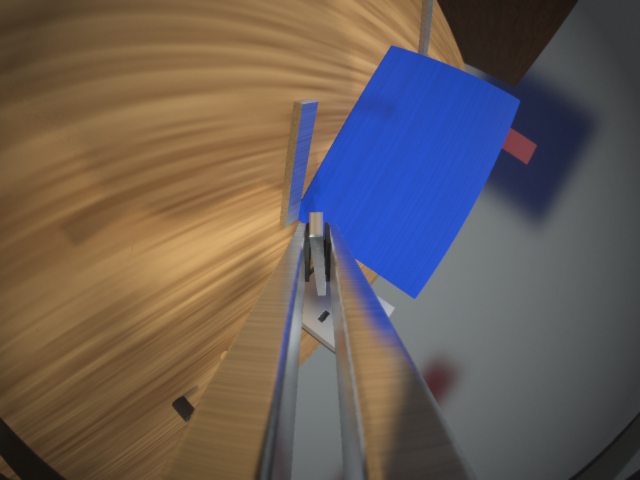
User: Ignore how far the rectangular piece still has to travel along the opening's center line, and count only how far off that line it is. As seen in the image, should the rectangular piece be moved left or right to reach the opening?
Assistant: Right
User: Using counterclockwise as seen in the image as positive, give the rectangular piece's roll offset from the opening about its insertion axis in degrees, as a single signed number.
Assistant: 39
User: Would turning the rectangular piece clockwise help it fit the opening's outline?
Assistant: Yes.
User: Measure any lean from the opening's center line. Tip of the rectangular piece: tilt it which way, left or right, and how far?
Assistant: 2° to the left
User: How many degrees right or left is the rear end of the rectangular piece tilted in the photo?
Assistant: 2° left.
